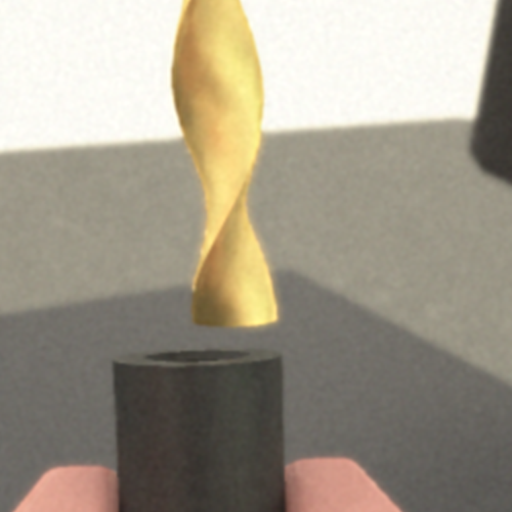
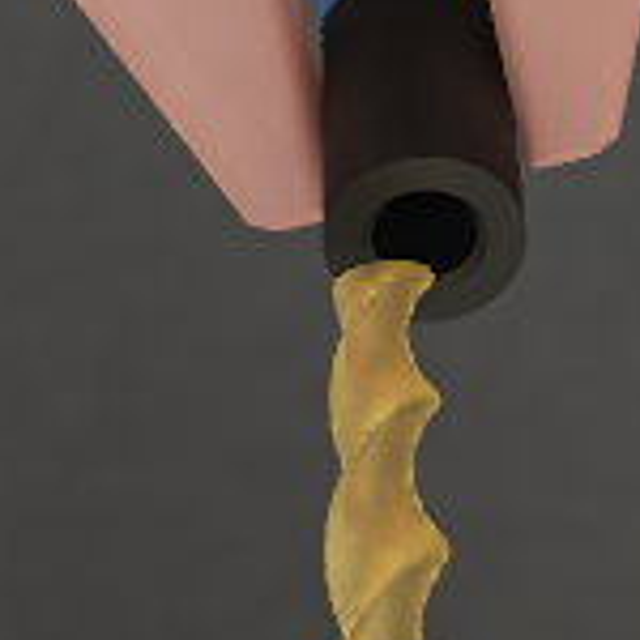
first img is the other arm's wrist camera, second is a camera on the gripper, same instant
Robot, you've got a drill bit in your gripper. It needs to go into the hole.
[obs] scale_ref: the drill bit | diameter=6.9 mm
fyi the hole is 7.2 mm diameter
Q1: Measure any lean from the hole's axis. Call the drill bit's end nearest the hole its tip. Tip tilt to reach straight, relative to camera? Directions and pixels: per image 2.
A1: 14° toward the camera.
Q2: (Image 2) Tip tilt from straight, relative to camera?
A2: 14° away from the camera.
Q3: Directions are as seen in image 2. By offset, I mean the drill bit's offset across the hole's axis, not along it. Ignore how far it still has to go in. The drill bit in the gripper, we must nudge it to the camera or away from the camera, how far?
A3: To the camera, 1.0 mm.
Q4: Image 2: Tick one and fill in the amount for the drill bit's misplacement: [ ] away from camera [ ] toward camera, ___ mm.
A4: Away from camera, 1.0 mm
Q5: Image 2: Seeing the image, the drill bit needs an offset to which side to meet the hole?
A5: The right
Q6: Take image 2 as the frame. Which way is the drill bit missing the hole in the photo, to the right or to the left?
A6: It's missing it to the left.
